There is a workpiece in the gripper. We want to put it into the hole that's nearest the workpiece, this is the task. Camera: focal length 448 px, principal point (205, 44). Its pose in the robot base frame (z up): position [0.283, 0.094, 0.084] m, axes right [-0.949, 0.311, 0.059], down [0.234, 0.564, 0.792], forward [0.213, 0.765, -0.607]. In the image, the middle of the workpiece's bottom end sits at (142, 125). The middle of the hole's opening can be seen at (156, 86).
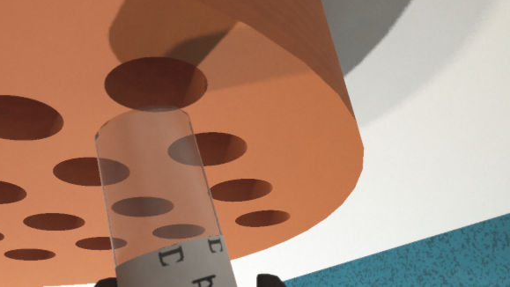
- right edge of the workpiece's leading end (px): (183, 116)
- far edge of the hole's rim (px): (155, 112)
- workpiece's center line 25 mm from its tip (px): (175, 275)
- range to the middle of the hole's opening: 8.7 cm
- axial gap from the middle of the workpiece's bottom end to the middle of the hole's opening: 9 mm
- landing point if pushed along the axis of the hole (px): (143, 84)
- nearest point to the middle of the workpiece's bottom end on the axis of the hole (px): (156, 127)
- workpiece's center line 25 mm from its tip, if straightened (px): (137, 280)
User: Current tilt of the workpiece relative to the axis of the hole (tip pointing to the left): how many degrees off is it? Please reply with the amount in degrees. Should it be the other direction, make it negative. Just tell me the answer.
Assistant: 13
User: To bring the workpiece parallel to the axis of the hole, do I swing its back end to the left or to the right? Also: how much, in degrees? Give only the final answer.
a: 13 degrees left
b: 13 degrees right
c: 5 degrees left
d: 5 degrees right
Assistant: a
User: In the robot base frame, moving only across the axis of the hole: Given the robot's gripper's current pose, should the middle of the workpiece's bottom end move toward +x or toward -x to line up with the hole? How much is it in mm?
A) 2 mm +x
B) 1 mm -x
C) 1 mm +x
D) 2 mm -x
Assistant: D
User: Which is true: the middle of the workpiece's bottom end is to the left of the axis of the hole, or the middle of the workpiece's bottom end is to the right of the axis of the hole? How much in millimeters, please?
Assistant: left, 3 mm
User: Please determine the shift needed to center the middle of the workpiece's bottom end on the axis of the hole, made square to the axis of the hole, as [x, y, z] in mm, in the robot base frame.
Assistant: [-1.9, 1.9, 0.0]
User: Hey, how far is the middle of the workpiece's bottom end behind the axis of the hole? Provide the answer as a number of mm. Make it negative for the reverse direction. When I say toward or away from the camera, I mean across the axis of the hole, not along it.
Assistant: -1
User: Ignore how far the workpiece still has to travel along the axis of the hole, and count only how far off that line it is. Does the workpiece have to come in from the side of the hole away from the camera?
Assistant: No
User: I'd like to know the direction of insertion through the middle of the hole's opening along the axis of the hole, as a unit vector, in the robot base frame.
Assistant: [0.00, 0.00, -1.00]
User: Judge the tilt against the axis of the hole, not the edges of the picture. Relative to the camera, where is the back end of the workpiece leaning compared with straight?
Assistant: Away from the camera
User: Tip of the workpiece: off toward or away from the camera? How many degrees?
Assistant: Toward, 6°
